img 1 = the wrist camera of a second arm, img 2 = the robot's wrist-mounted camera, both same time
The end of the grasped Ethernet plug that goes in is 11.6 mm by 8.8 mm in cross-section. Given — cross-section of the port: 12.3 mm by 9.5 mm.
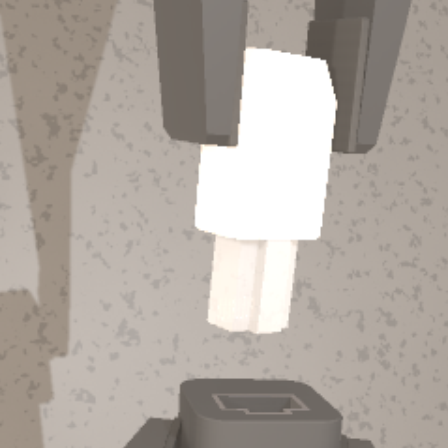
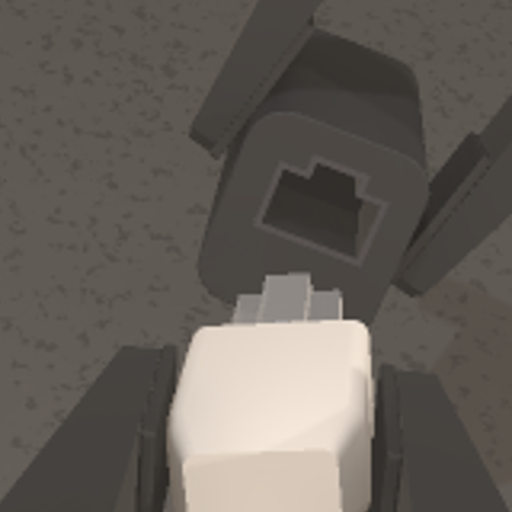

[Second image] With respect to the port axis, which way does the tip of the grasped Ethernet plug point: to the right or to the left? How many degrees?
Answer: Right, 1.1 deg
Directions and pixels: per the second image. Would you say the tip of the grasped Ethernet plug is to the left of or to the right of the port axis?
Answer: Left
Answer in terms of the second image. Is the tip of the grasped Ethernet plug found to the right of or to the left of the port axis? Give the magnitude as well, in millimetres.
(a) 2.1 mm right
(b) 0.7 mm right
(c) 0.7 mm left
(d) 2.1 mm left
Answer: d
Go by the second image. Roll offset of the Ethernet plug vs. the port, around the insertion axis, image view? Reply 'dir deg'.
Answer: ccw 26.1
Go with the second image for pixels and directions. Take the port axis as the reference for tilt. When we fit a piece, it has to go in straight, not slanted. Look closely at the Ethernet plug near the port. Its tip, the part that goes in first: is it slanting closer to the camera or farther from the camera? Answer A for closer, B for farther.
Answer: B
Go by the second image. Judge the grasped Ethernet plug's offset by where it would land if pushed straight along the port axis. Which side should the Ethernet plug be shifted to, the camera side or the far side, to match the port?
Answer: The camera side, 9.1 mm.
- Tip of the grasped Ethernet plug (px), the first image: (247,326)
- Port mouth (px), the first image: (259,402)
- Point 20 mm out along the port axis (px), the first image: (268,275)
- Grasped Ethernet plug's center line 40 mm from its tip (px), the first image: (275,69)
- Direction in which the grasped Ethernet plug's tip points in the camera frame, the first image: [-0.10, 0.96, 0.26]
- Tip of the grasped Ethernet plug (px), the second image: (292,318)
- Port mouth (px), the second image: (320,214)
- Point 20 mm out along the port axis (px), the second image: (315,281)
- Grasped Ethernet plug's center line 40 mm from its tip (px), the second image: (264,484)
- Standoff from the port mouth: 10.3 mm
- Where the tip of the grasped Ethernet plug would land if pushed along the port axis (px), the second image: (296,283)
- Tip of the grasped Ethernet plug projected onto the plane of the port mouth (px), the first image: (243,387)
